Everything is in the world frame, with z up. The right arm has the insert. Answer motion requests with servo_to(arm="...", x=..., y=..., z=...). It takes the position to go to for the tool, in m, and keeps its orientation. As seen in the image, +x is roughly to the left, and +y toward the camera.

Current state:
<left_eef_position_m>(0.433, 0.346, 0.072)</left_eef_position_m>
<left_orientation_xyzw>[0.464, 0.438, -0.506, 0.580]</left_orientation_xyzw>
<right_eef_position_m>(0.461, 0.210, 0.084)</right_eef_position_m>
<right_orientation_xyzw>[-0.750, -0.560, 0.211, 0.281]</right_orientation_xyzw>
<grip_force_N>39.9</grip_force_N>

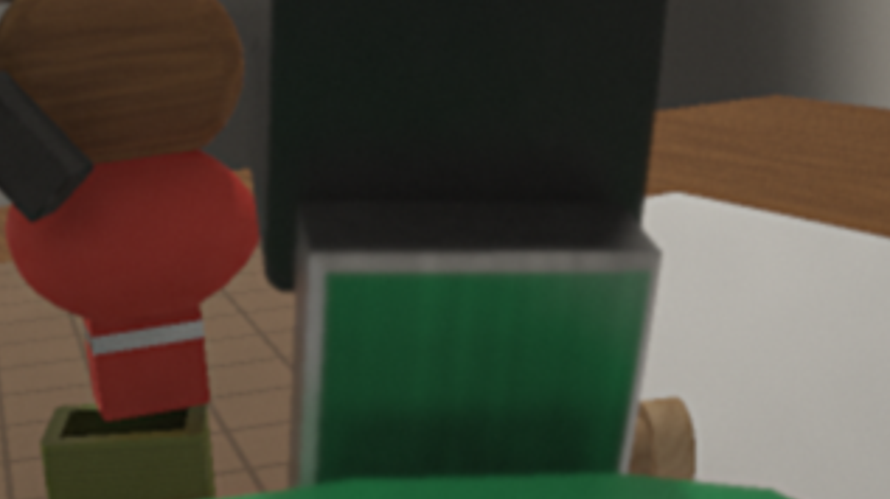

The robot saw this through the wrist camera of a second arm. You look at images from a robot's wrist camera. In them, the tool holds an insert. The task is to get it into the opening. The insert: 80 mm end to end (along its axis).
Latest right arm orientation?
[-0.750, -0.560, 0.211, 0.281]
